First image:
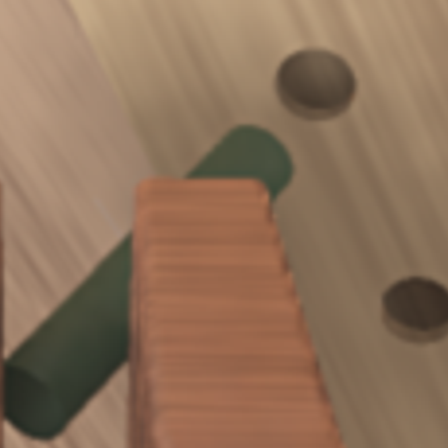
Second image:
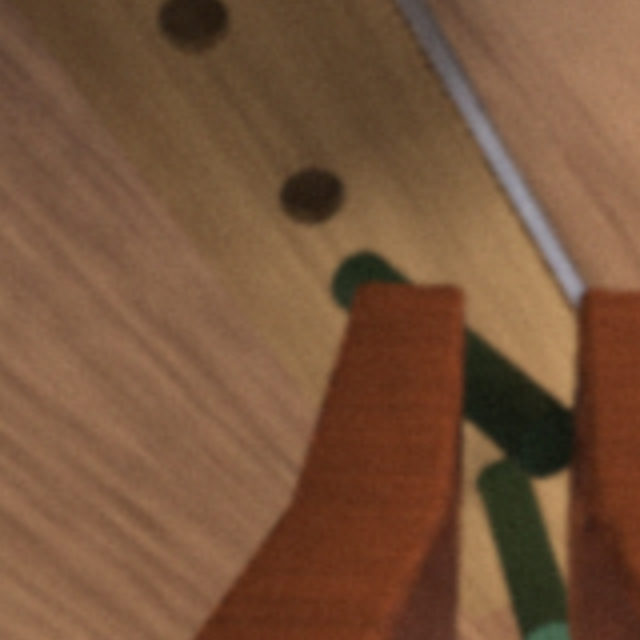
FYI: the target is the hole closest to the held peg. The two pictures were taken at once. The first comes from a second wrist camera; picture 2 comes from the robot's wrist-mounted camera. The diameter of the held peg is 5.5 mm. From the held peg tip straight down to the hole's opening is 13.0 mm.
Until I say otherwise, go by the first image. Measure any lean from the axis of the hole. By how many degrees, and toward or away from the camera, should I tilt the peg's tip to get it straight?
12 degrees, away from the camera.
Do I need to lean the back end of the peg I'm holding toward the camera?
Yes.
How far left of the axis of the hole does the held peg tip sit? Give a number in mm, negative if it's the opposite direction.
2.5
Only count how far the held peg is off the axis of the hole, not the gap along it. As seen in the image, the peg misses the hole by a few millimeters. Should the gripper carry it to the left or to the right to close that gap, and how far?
To the right, 2.5 mm
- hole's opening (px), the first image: (315, 84)
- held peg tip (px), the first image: (257, 159)
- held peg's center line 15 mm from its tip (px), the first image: (144, 278)
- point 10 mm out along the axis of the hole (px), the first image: (299, 145)
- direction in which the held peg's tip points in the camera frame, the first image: [0.59, -0.49, 0.64]
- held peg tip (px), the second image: (359, 281)
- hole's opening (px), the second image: (312, 197)
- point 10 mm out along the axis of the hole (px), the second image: (325, 262)
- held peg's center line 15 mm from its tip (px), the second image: (451, 359)
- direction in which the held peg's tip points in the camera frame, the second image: [-0.47, -0.37, 0.80]
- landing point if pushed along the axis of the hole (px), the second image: (340, 195)
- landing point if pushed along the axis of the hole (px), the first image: (281, 79)
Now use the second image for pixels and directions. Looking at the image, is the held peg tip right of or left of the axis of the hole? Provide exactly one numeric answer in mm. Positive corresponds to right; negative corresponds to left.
2.4
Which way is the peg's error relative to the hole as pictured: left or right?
Right
